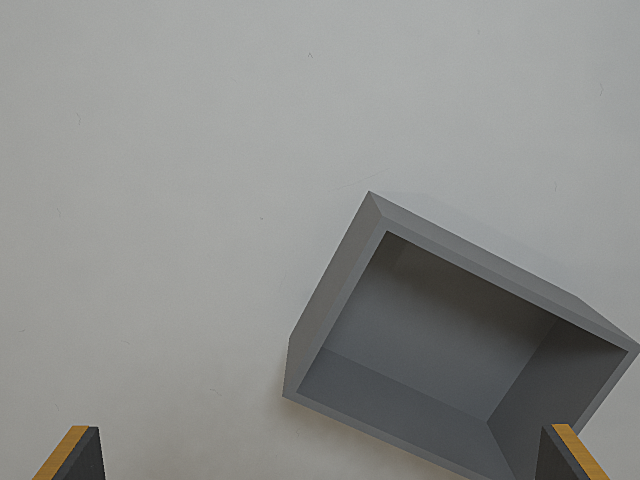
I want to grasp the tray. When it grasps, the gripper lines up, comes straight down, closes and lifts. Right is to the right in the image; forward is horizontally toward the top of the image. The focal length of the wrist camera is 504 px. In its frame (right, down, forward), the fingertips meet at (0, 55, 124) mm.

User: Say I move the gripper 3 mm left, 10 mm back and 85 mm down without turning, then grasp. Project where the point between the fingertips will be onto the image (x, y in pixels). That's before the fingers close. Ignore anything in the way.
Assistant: (312, 340)

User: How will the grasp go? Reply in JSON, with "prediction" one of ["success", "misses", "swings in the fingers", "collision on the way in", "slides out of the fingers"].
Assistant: {"prediction": "success"}

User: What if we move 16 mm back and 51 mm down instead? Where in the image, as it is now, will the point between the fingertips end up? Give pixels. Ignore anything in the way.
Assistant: (320, 400)

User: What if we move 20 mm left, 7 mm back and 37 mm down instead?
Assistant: (258, 403)

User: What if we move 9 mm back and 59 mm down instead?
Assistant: (320, 370)

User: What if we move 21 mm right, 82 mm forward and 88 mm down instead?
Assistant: (377, 109)

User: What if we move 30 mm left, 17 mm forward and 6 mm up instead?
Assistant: (186, 418)
